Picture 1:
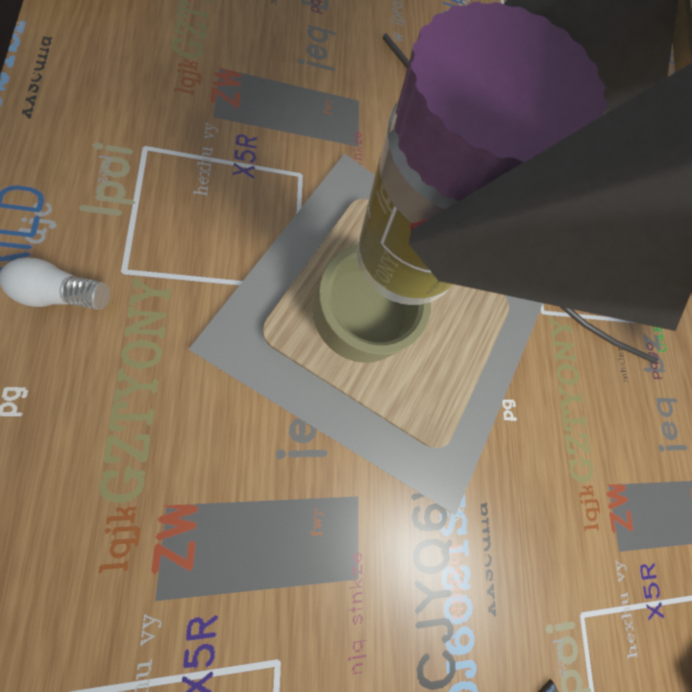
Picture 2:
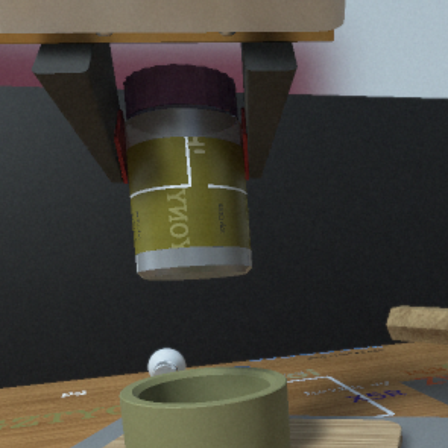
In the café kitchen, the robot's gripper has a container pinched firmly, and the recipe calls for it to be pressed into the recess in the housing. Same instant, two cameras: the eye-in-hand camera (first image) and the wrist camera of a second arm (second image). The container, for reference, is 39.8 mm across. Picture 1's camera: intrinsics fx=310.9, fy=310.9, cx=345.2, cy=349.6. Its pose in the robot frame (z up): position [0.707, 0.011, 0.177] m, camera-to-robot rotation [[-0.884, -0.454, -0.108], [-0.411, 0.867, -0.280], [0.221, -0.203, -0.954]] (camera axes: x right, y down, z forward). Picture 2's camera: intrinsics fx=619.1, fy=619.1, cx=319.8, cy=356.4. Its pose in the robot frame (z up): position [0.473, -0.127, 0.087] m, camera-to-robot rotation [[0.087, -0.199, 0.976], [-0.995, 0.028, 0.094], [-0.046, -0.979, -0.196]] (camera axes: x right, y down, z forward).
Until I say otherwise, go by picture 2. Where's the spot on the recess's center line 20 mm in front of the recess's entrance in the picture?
[200, 329]
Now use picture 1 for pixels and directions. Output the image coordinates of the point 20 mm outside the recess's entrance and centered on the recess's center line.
[392, 279]
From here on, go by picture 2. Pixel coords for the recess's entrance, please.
[205, 384]
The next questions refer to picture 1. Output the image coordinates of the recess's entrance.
[377, 296]
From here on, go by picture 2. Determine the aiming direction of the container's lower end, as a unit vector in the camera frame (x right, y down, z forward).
[0.07, 0.99, 0.08]
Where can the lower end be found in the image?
[196, 276]
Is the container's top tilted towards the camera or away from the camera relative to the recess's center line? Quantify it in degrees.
7.0 degrees away
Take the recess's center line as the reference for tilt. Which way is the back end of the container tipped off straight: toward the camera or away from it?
The back end is tipped away from the camera.
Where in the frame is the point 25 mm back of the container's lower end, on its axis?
[190, 204]
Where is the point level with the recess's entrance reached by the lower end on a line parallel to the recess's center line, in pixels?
[205, 383]
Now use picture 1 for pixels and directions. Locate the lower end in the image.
[407, 258]
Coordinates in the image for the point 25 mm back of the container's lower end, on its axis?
[430, 217]
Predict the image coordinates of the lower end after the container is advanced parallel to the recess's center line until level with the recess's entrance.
[375, 295]
